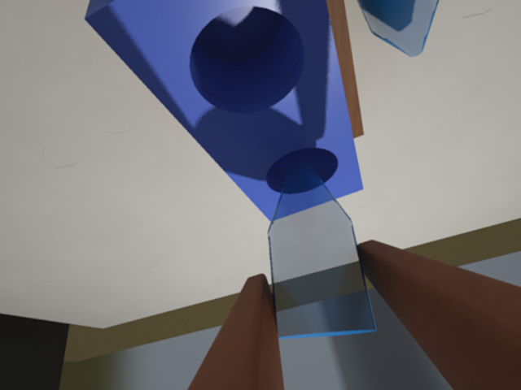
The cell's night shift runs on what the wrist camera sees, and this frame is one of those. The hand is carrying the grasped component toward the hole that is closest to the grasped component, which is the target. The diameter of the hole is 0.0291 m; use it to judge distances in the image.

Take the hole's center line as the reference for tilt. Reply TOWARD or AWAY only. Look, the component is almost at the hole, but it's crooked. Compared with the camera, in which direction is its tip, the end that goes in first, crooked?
TOWARD
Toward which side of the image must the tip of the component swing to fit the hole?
Left
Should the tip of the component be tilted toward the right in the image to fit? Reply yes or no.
no
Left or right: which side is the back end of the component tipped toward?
Left
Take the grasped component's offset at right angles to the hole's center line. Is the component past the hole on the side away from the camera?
No
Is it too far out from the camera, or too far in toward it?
Too far in toward the camera, 6 mm.
